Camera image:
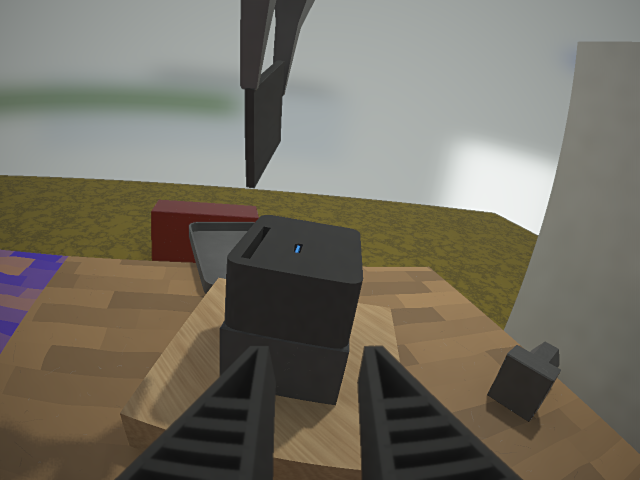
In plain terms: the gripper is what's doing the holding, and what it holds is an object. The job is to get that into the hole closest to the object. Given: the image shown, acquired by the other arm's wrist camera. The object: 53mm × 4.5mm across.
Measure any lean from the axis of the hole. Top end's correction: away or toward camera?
away
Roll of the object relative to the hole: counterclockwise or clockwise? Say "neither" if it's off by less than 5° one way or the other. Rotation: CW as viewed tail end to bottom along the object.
neither
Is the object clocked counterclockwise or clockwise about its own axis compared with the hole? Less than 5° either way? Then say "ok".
ok
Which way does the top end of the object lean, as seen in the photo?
Left
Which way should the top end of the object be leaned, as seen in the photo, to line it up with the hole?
Right
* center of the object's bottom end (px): (265, 162)
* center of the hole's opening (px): (257, 240)
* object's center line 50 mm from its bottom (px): (266, 74)
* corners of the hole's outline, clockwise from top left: (263, 226), (271, 227), (250, 258), (240, 257)
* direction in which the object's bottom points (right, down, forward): [-0.09, 0.76, 0.64]
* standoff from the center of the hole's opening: 48 mm
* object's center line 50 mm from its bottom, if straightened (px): (277, 71)
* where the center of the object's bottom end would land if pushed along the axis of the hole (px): (256, 242)
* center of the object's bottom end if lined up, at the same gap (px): (266, 161)
